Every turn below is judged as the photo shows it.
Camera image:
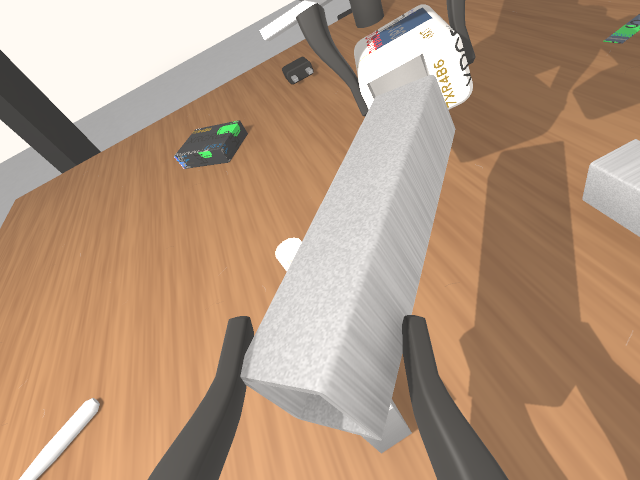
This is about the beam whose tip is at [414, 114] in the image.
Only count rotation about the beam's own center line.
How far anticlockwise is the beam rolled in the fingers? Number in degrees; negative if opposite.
33.1

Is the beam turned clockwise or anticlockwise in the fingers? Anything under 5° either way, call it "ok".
anticlockwise
